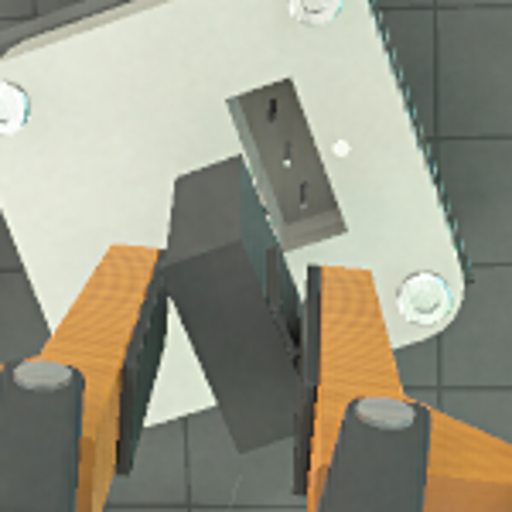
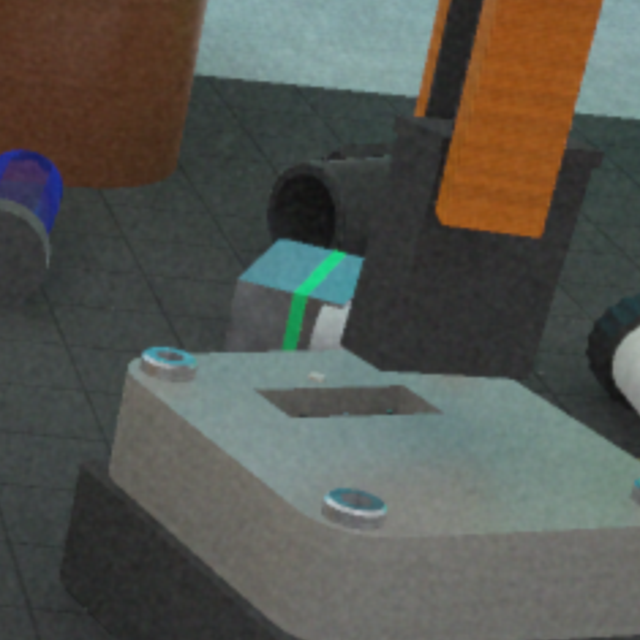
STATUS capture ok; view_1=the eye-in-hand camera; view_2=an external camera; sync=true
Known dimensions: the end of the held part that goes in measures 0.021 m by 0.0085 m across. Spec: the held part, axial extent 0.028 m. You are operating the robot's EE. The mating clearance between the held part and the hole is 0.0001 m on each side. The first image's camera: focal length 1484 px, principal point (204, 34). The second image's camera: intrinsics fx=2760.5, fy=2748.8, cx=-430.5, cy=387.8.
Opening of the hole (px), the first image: (286, 166)
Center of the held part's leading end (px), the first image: (240, 241)
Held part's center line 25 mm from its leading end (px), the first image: (240, 334)
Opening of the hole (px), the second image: (348, 401)
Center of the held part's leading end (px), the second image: (433, 363)
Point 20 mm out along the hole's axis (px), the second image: (383, 245)
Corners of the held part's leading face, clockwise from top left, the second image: (338, 346), (484, 355), (528, 381), (380, 371)
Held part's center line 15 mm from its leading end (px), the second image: (468, 243)
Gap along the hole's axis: 7.9 mm
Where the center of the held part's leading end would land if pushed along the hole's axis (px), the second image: (419, 425)
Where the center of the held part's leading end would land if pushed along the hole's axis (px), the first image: (244, 220)
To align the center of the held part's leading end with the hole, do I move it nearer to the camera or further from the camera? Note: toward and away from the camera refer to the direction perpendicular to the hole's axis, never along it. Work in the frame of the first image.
Nearer
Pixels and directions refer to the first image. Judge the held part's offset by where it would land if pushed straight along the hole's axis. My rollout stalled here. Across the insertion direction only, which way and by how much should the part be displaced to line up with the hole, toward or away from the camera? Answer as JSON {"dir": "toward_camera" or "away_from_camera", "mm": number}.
{"dir": "toward_camera", "mm": 7.9}
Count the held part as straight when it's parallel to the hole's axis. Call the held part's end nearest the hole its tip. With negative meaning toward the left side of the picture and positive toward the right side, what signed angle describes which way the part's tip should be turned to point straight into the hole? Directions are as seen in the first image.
+4°
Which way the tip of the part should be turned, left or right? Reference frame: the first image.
It should be turned to the right.
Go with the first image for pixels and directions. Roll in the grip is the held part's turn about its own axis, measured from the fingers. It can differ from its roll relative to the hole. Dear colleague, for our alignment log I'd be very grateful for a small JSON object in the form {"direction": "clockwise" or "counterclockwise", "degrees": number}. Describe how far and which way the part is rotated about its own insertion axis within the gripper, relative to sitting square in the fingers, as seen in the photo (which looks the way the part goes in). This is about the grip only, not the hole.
{"direction": "counterclockwise", "degrees": 26}
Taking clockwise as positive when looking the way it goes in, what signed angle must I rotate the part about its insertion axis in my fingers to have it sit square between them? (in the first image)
26°
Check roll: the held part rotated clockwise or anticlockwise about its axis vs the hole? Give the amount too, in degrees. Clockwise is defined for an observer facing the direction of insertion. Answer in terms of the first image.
Anticlockwise, 1 deg
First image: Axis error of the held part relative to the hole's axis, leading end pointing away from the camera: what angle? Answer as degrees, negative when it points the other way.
-4
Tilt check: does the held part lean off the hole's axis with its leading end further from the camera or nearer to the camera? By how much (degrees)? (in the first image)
Nearer, 4 deg
